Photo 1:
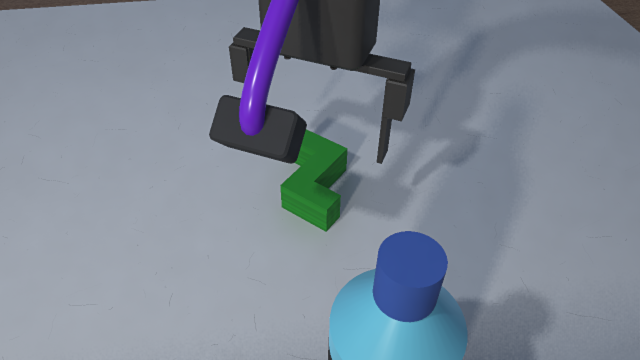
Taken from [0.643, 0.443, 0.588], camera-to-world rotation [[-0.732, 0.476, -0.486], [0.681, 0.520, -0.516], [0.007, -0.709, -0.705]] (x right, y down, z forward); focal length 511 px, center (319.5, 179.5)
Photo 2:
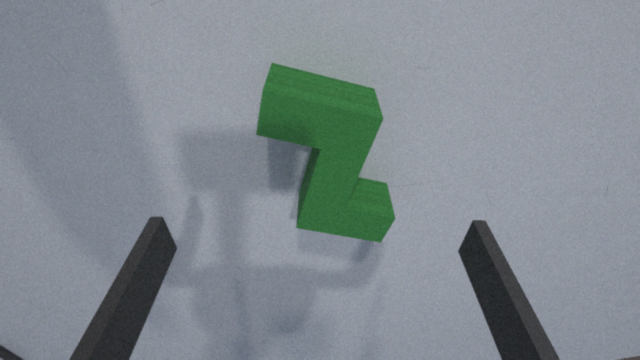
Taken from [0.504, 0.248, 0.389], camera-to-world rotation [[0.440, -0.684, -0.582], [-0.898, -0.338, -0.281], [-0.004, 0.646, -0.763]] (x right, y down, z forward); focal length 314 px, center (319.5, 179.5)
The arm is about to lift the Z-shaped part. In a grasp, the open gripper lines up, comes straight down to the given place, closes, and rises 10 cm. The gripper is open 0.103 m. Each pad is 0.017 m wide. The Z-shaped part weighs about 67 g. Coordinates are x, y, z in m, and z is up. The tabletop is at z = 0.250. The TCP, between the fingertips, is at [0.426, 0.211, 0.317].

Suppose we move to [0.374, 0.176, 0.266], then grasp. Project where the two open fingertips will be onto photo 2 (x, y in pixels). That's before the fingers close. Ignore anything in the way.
[248, 233] and [418, 235]

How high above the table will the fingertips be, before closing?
0.016 m

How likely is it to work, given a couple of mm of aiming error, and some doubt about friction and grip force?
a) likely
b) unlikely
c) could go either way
b

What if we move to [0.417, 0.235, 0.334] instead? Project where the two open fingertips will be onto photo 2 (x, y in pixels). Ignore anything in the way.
[65, 267] and [402, 270]

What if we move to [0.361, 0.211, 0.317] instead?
[148, 312] and [366, 314]

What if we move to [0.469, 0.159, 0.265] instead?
[350, 119] and [581, 122]

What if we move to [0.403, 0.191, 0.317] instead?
[213, 278] and [462, 280]
